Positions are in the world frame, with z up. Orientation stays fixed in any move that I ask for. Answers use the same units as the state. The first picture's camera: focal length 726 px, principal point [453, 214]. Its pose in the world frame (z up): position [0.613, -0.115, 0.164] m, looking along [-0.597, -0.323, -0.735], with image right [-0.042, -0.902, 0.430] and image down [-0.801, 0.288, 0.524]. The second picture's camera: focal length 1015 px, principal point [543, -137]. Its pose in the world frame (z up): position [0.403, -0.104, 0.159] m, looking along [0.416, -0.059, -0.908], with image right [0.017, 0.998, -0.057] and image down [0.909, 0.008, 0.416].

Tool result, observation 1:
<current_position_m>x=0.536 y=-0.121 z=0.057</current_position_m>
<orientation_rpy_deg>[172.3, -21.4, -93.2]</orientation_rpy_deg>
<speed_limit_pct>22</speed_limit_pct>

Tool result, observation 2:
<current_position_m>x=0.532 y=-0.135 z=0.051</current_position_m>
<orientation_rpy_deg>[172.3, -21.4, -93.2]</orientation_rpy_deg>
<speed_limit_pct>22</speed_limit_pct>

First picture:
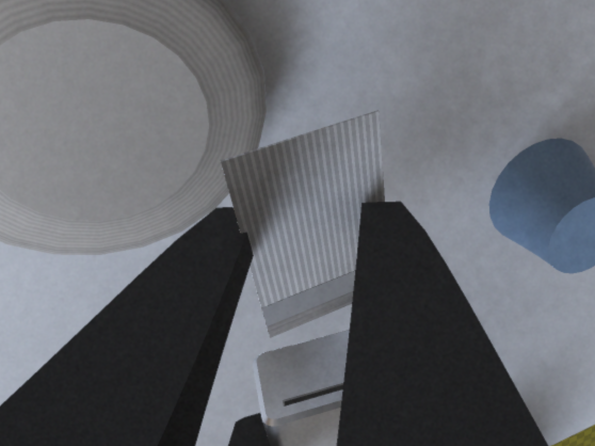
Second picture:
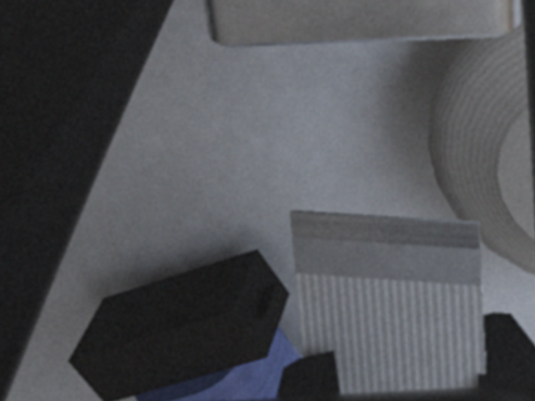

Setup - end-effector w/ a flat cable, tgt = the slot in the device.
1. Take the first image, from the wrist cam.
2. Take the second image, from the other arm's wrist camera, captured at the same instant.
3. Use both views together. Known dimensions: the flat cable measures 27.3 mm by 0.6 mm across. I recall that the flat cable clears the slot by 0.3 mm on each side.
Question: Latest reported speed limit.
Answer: 22%

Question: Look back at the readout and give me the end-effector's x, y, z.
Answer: x=0.532 y=-0.135 z=0.051

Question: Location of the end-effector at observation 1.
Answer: x=0.536 y=-0.121 z=0.057

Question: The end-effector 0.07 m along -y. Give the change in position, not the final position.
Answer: x=0.000 y=-0.070 z=0.000
